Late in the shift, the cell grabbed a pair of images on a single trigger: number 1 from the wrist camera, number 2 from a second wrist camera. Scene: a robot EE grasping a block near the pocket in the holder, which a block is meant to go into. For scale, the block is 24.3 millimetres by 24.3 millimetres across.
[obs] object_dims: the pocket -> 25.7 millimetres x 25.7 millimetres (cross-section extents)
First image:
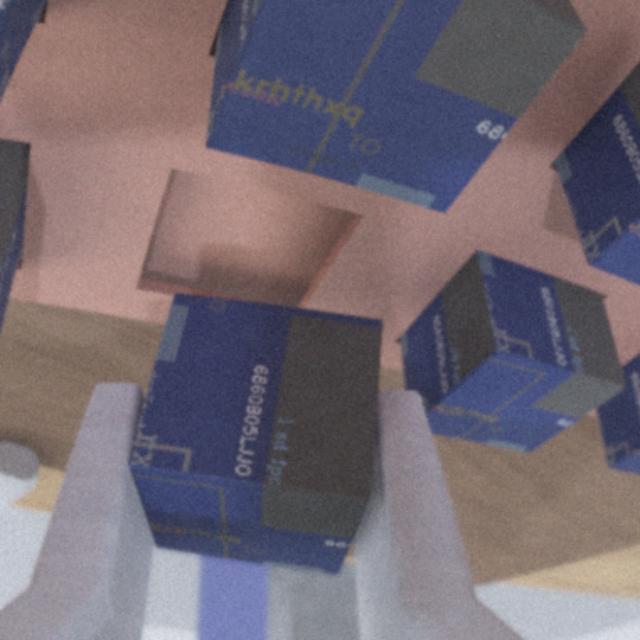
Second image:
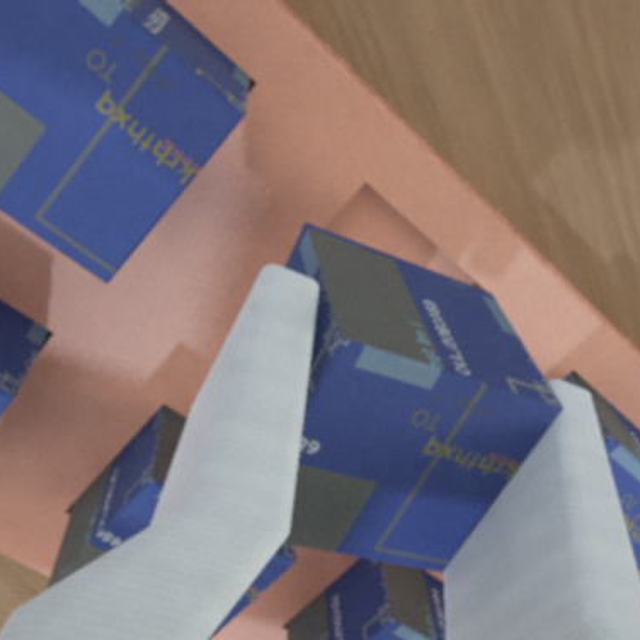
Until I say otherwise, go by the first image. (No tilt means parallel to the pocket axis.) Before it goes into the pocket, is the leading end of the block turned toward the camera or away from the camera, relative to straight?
away
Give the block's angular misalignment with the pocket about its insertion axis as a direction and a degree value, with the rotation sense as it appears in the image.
anticlockwise 17 deg
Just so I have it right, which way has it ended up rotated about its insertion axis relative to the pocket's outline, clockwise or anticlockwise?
Anticlockwise
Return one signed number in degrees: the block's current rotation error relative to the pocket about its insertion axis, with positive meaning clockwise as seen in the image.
-17
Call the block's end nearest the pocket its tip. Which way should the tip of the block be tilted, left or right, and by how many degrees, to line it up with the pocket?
Left, 7 degrees
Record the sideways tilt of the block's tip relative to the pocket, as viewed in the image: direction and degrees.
Right, 7°
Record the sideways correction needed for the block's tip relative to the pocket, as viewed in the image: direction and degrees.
Left, 7°
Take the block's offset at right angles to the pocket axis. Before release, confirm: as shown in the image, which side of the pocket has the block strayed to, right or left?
Right
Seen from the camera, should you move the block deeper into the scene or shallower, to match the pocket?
Shallower
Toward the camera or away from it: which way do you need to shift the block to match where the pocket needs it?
Toward
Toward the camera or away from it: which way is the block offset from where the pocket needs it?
Away
